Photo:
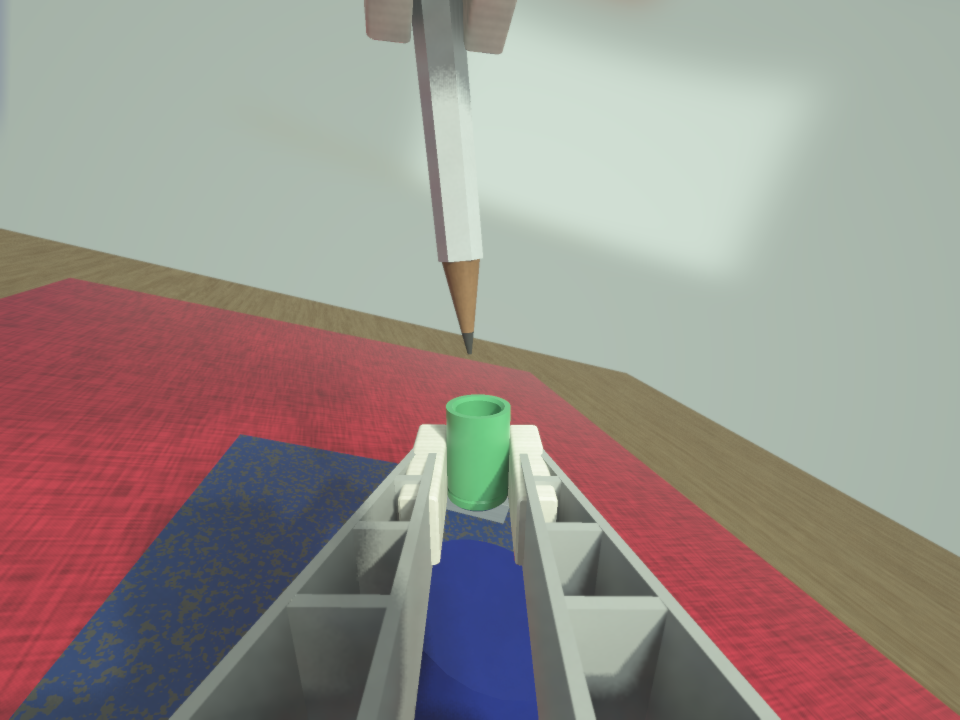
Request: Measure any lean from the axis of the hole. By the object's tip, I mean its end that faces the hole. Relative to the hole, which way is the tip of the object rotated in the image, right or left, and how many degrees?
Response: Right, 5 degrees
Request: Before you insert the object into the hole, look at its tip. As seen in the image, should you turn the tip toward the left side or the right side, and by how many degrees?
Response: The left side, 5 degrees
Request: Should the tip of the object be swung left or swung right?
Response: It should be swung left.
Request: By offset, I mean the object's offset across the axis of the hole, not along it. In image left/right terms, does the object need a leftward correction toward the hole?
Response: No
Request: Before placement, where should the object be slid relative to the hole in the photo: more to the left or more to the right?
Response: It should be slid more to the right.
